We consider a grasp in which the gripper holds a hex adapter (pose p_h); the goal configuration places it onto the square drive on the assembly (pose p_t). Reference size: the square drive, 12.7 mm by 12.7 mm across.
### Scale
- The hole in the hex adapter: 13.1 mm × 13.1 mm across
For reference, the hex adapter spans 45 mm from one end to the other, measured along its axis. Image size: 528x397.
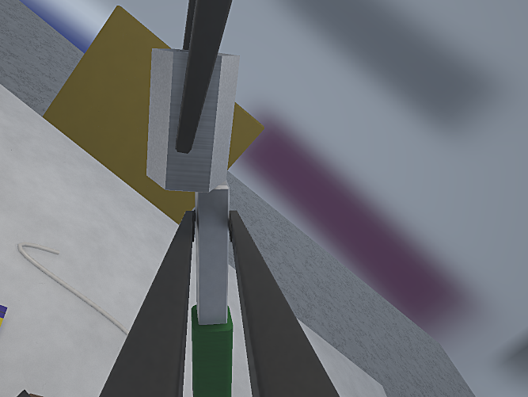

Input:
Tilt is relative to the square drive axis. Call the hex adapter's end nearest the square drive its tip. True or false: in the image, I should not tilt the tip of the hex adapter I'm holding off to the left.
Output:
True
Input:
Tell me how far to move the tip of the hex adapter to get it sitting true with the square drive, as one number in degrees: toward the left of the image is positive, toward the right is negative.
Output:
-5°
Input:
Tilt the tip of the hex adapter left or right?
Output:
Right
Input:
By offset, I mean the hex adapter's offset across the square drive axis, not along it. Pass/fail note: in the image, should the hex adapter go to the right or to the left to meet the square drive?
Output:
To the right
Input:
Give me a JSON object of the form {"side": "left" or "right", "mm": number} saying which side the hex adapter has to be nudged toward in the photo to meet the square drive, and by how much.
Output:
{"side": "right", "mm": 9.6}
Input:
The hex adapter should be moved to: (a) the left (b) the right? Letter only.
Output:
b
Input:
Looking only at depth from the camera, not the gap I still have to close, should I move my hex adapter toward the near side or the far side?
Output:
Toward the far side.
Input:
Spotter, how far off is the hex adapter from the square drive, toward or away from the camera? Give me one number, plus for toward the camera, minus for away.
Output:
+9.2 mm
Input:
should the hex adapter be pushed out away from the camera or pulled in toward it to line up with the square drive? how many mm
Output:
pushed out away from the camera, 9.2 mm
